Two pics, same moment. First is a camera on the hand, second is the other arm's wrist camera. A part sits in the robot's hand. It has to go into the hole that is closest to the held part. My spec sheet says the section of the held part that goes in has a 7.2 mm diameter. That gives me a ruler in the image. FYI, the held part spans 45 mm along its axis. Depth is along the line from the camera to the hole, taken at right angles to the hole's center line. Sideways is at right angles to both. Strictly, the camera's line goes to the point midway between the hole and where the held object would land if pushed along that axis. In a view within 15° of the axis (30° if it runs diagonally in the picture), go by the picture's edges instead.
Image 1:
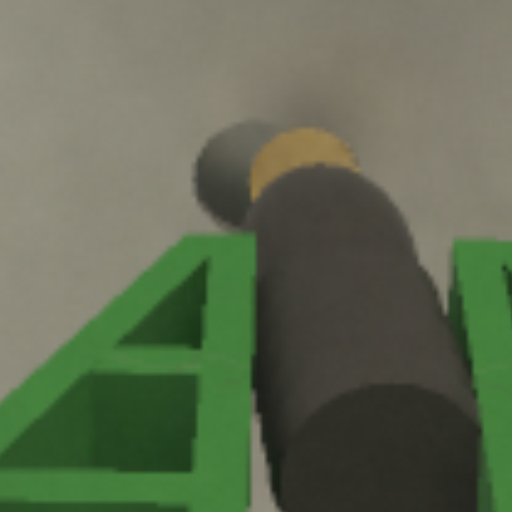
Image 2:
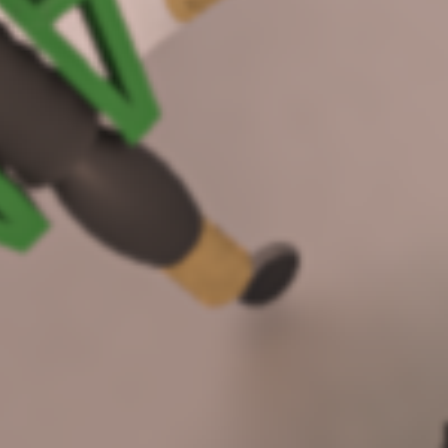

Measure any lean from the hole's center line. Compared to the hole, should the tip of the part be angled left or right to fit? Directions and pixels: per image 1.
Right.
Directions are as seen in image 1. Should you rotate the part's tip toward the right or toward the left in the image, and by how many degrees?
Toward the right, 5°
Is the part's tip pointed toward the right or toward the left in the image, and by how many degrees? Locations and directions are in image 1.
Toward the left, 5°
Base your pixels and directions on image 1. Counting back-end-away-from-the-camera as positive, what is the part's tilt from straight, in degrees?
2 degrees
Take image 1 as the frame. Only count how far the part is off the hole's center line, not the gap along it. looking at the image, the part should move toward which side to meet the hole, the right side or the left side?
the left side
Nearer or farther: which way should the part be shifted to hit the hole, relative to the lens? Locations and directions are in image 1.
Farther
